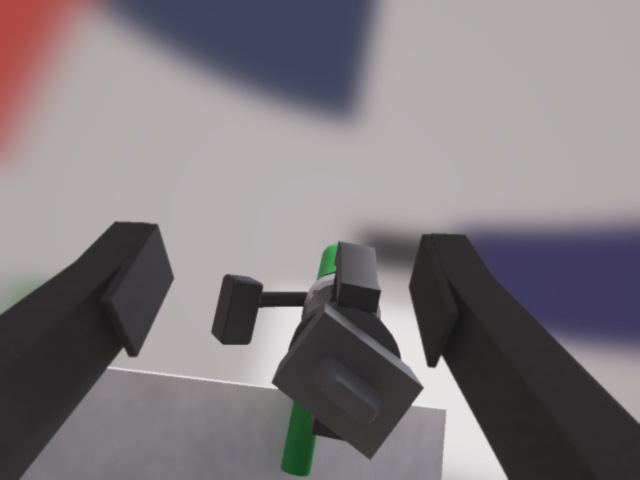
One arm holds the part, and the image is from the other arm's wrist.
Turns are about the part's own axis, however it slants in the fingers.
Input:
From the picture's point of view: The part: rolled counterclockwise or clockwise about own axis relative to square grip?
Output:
Clockwise
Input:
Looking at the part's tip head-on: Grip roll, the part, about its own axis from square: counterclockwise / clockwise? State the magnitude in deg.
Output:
Clockwise, 26°
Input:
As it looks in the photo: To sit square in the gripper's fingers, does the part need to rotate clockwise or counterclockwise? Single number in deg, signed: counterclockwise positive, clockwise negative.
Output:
26
